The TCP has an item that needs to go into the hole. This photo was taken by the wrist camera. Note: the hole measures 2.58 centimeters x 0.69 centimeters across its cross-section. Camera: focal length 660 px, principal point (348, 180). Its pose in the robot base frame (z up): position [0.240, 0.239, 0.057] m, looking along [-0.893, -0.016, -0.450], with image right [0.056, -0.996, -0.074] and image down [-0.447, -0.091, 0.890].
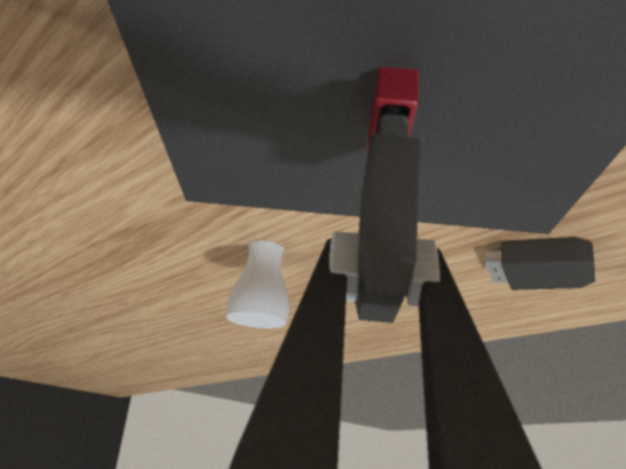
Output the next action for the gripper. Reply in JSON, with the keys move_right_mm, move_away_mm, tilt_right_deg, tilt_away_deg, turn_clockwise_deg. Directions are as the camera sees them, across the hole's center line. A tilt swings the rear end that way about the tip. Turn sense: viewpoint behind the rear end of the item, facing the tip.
{"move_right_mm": 0.1, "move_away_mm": 0.1, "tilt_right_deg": 0, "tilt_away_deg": 0, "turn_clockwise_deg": 0}
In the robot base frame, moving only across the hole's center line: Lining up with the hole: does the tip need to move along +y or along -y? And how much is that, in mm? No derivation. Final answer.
-y, 0.1 mm
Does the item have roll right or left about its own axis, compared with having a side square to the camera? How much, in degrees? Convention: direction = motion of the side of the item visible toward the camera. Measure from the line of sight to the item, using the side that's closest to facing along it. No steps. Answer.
right, 4.8°
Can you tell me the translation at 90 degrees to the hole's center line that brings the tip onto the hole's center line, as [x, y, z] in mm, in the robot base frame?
[-0.1, -0.1, 0.0]
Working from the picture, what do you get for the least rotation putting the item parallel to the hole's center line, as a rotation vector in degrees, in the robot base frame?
[0, 0, 0]
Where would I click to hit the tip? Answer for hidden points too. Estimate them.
(389, 142)
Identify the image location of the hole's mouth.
(390, 133)
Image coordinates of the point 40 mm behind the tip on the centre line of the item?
(381, 303)
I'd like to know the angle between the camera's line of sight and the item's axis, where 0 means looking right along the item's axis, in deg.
59.7°
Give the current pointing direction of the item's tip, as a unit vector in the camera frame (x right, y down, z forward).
[0.07, -0.89, 0.45]
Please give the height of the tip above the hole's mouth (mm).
2.6 mm
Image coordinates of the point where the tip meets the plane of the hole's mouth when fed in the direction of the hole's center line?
(390, 133)
